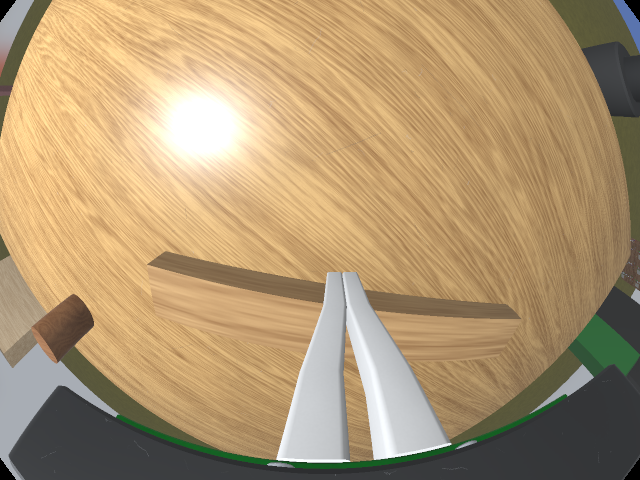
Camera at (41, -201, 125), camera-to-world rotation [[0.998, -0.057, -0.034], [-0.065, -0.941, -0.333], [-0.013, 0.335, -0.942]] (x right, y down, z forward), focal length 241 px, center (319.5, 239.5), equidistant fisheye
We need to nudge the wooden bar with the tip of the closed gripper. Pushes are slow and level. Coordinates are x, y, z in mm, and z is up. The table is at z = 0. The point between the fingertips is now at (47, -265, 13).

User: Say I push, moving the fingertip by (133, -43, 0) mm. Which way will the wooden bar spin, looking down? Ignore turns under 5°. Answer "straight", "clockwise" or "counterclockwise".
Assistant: straight

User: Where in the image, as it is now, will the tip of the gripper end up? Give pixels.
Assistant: (513, 312)

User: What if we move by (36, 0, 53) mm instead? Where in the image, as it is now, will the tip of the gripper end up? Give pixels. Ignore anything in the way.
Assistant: (447, 343)

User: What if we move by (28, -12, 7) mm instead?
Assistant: (394, 303)

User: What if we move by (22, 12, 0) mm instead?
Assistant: (384, 260)

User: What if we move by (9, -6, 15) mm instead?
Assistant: (361, 306)

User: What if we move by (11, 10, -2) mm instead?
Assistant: (362, 262)
